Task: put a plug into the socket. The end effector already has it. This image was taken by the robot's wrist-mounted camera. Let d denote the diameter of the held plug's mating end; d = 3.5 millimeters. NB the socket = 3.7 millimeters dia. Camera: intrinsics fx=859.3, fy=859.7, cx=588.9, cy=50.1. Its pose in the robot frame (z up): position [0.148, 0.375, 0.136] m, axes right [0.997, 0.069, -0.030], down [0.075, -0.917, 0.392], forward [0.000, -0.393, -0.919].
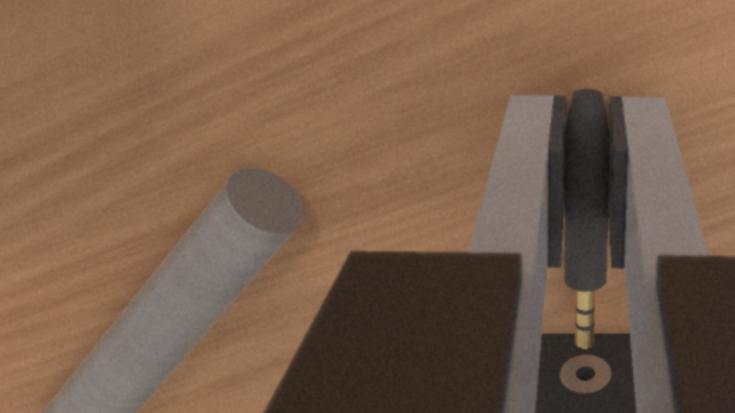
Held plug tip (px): (584,344)
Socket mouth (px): (585,373)
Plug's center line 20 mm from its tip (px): (585,250)
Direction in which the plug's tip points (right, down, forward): [-0.01, 0.94, 0.33]
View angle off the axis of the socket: 46.4 degrees
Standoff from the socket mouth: 6.9 mm
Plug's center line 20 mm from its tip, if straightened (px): (581,254)
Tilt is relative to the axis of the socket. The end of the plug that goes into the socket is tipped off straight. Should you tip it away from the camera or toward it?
away
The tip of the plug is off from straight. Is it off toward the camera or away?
toward
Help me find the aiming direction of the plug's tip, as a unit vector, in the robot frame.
[0.06, -1.00, 0.06]
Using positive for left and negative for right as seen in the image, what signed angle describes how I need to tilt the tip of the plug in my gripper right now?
-2.4°
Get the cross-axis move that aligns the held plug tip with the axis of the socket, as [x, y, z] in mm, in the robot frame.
[-0.1, 0.0, 0.1]
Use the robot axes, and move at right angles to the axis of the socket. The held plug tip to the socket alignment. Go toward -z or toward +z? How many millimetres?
+z, 0.1 mm
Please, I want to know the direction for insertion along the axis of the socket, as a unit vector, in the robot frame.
[0.10, -1.00, 0.00]
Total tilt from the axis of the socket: 4.3 degrees
